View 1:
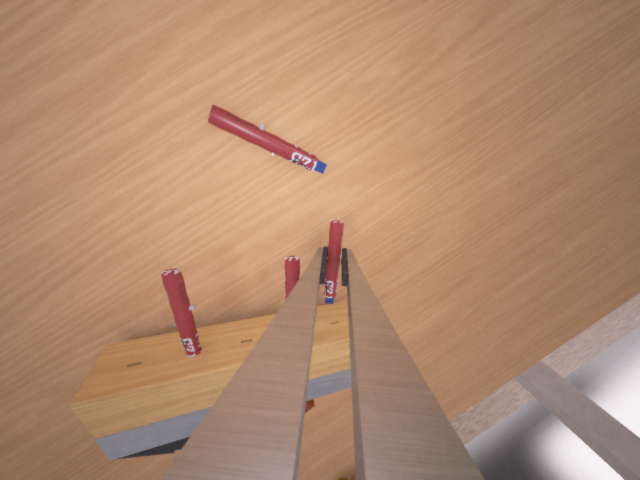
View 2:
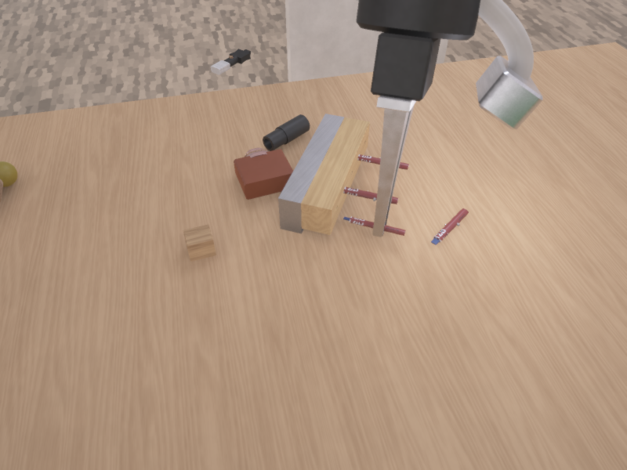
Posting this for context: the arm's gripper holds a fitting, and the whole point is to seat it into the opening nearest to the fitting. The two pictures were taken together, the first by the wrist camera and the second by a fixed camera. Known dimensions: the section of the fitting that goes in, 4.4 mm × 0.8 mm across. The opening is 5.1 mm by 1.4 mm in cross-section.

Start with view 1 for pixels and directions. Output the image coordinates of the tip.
(329, 303)
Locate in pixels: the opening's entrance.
(334, 322)
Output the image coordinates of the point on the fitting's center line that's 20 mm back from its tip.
(332, 270)
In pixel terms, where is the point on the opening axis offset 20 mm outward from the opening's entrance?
(337, 291)
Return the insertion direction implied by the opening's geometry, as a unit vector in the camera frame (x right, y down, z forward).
[-0.05, 0.90, 0.43]
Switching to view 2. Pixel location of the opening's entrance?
(336, 208)
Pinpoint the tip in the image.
(343, 218)
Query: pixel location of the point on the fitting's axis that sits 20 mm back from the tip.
(370, 224)
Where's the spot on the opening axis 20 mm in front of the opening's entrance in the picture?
(363, 214)
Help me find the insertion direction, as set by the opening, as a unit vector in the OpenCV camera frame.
[-0.95, -0.22, 0.22]
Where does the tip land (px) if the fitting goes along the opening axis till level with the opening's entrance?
(336, 216)
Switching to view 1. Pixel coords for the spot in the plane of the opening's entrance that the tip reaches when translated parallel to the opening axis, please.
(328, 311)
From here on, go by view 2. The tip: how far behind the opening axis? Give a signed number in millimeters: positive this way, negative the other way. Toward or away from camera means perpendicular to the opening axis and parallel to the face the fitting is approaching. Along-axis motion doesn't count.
6
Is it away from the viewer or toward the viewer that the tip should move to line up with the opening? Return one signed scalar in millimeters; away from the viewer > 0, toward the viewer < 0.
-6
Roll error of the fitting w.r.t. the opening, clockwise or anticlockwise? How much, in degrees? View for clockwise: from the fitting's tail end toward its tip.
Hard to tell from this view: probably between 51° clockwise and 16° clockwise. A closer look or another angle would help.
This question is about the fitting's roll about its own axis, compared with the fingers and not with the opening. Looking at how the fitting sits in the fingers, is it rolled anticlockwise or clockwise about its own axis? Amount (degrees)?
Can't tell exactly from this view: somewhere between 6° clockwise and 29° anticlockwise. I'd look again from closer, or from another side.
